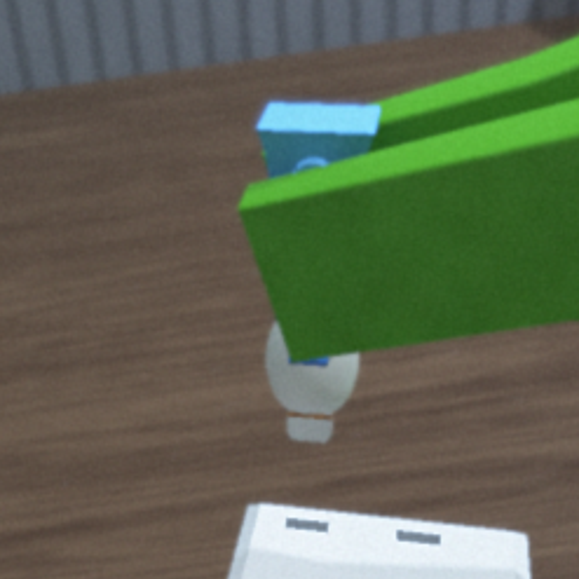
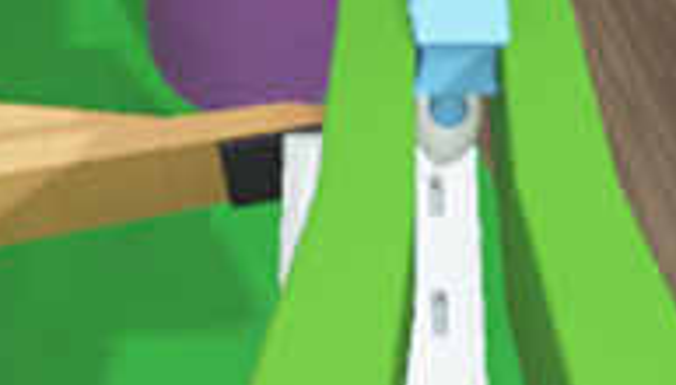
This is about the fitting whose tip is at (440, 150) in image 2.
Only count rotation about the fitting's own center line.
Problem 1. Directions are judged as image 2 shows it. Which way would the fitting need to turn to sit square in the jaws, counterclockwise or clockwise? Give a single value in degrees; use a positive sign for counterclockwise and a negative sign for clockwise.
0
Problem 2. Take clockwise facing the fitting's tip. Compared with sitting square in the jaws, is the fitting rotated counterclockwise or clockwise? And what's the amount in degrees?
0°
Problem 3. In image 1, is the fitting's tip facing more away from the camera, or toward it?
Away
